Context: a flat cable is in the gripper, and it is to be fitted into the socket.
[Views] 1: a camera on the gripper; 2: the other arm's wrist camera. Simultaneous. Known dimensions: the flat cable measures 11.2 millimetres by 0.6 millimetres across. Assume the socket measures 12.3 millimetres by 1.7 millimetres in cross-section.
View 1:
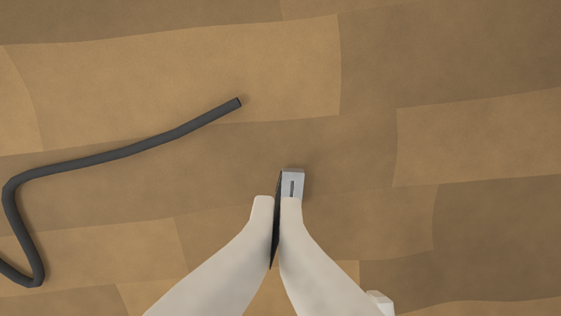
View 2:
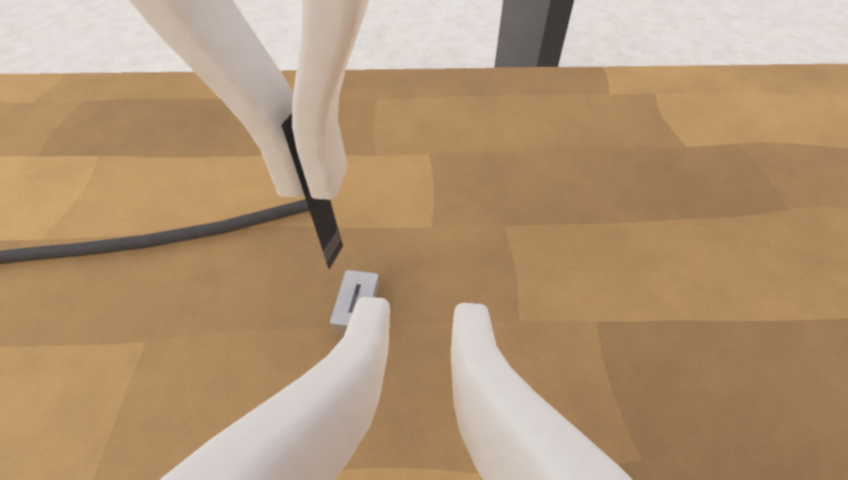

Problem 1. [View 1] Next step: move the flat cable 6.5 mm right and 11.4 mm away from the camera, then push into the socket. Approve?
No. Swing the flat cable's rear end 3° right, pivoting on its tip. Turn it 11° counterclockwise, as seen from its rear end. Then make that move, and push it straight in.
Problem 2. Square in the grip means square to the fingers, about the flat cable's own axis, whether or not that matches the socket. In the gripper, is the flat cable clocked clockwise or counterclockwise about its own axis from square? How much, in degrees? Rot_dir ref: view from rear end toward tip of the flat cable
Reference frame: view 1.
clockwise, 11°
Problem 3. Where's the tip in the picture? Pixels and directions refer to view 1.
(278, 180)
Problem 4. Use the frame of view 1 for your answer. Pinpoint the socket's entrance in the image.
(292, 191)
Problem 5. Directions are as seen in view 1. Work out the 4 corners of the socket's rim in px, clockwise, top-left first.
(291, 181), (294, 181), (292, 201), (289, 200)
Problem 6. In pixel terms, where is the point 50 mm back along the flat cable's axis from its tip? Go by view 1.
(275, 236)
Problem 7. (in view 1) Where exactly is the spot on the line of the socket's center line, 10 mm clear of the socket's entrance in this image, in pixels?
(293, 199)
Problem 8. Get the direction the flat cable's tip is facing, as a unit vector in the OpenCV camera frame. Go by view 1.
[0.02, -0.32, 0.95]
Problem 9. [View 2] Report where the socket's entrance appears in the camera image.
(354, 297)
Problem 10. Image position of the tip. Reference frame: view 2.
(335, 257)
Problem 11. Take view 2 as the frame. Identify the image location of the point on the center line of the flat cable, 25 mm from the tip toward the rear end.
(321, 207)
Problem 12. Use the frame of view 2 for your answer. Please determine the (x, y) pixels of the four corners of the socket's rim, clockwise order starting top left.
(356, 283), (361, 283), (353, 312), (348, 311)
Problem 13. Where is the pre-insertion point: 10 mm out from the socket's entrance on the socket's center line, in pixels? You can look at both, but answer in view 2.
(351, 281)
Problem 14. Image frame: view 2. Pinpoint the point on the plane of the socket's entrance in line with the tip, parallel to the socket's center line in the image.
(339, 272)
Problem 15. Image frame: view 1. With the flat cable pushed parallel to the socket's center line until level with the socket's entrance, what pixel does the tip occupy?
(278, 173)
